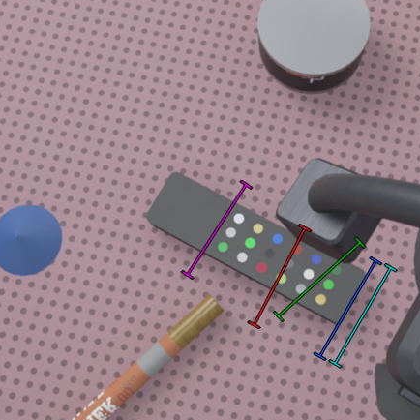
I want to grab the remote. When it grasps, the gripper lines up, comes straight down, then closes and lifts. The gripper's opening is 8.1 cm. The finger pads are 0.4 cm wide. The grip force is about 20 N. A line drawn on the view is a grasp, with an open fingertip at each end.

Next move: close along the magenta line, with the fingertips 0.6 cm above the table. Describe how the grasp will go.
It's held firmly, and lifts cleanly.
